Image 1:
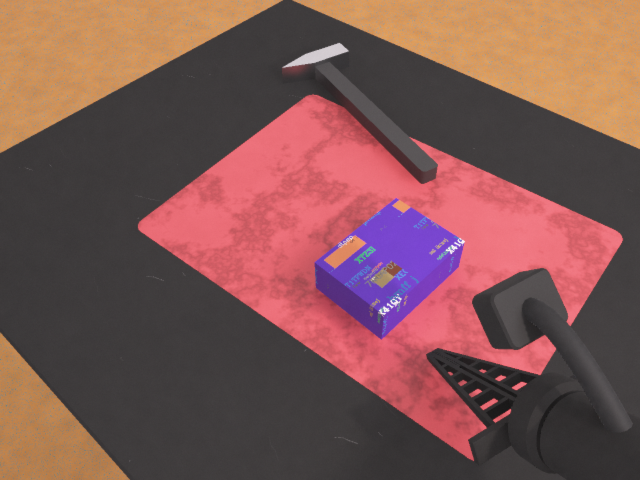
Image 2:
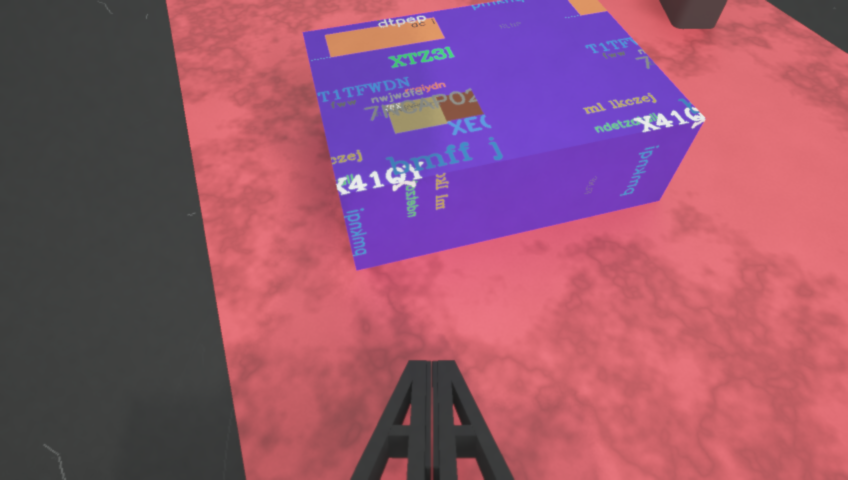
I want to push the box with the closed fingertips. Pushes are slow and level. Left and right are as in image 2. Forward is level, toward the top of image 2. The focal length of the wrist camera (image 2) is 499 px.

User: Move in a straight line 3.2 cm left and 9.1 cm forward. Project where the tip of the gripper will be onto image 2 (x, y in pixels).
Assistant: [345, 137]

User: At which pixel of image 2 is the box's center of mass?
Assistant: [481, 116]

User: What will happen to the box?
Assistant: It slides, and turns clockwise by about 35° (seen from above).

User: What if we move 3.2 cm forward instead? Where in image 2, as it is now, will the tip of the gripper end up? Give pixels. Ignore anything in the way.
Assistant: [430, 267]

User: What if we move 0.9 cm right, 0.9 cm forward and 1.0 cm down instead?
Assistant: [462, 354]
